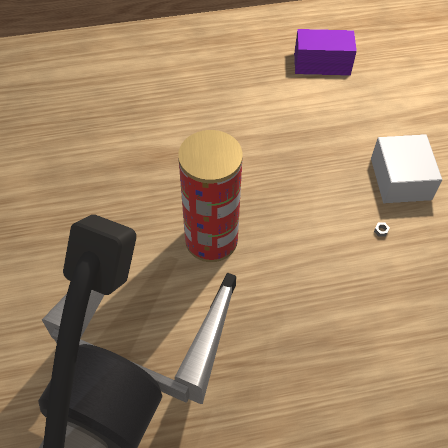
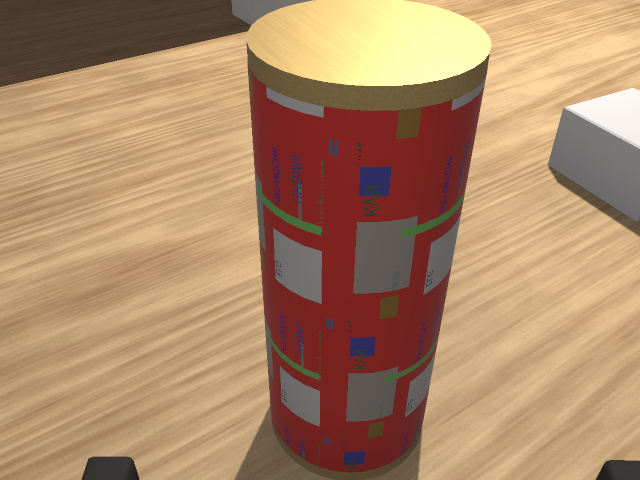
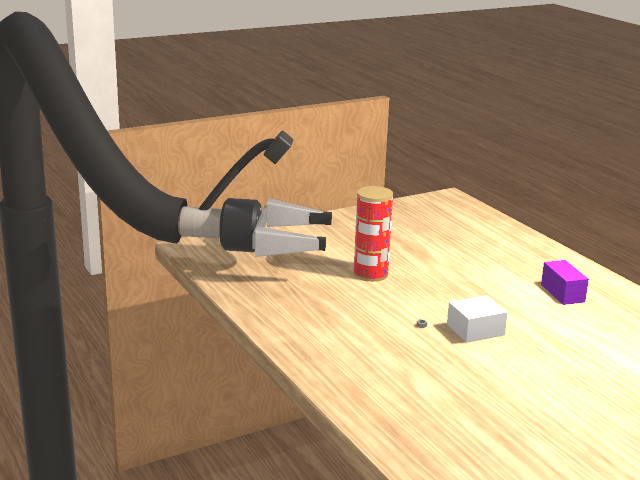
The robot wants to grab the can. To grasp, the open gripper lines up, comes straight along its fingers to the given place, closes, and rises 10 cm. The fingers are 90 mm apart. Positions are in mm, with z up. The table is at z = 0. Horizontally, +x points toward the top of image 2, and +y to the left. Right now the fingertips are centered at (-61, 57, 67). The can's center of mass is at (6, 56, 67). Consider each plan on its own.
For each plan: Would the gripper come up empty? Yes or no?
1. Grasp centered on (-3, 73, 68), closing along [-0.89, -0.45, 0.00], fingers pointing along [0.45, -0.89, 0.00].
Yes
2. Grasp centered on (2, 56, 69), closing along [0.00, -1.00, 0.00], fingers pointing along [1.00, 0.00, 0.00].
No
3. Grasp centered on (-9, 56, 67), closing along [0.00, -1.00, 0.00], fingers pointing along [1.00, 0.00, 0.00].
Yes
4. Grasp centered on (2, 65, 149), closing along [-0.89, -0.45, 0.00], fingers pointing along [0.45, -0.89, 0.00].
Yes
